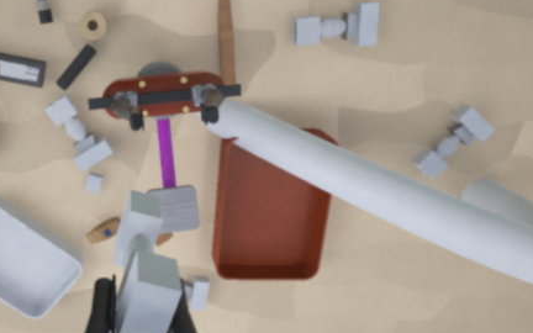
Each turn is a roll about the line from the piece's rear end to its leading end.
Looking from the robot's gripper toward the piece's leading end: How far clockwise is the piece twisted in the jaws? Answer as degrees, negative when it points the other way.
+18

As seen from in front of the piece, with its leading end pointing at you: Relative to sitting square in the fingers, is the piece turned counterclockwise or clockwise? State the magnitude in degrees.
Counterclockwise, 18°
